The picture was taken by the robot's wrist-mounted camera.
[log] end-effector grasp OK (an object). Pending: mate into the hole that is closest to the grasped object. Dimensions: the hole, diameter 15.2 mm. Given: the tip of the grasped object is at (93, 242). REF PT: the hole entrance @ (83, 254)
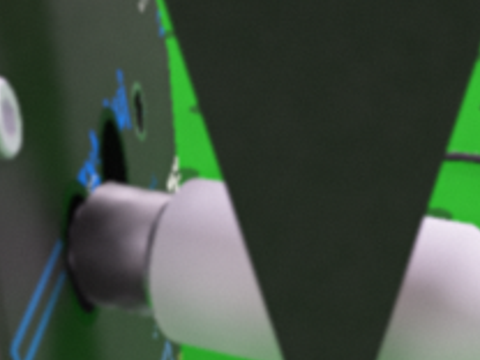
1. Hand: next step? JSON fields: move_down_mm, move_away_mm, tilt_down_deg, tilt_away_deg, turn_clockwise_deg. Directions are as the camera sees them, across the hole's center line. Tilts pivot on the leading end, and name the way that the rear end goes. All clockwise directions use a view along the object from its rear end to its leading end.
{"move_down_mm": 1.4, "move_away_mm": 2.4, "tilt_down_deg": -10, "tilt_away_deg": 18, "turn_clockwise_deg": 0}
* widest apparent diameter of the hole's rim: 122 px
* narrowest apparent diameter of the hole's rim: 34 px
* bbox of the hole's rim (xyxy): [64, 192, 100, 313]
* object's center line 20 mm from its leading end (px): (236, 271)
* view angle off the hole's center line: 74°
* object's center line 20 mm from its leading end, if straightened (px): (251, 241)
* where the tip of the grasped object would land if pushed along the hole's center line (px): (77, 243)
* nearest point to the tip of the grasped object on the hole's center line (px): (99, 254)
